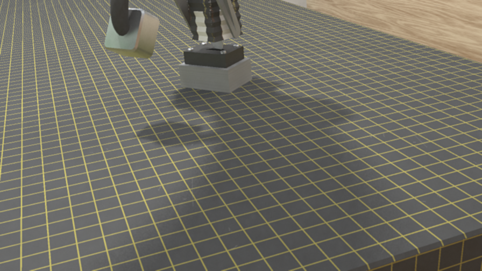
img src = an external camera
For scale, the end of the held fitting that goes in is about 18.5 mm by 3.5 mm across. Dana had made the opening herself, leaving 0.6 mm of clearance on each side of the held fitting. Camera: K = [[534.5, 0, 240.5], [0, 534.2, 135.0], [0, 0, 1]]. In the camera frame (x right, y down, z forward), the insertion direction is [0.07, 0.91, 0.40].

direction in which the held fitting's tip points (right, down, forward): [0.13, 0.92, 0.36]

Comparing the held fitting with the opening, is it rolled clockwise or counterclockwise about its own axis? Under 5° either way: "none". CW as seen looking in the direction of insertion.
clockwise

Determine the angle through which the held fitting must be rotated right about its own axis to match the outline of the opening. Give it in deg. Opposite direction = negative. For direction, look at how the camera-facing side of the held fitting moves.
20
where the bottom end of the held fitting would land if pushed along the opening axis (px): (219,50)

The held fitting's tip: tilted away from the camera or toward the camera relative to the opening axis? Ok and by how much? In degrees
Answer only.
toward, 2°
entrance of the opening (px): (216,49)
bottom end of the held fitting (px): (219,48)
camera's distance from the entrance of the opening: 54.7 cm
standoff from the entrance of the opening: 2.1 mm

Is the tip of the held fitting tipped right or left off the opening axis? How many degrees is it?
right, 3°

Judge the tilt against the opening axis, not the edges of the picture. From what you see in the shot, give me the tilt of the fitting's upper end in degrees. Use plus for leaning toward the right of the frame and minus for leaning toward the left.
-3°

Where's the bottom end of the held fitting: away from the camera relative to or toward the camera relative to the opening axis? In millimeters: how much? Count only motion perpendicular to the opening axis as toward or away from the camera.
Hard to tell from this view: somewhere between 11.0 mm toward and 6.0 mm away. I'd look again from closer, or from another side.
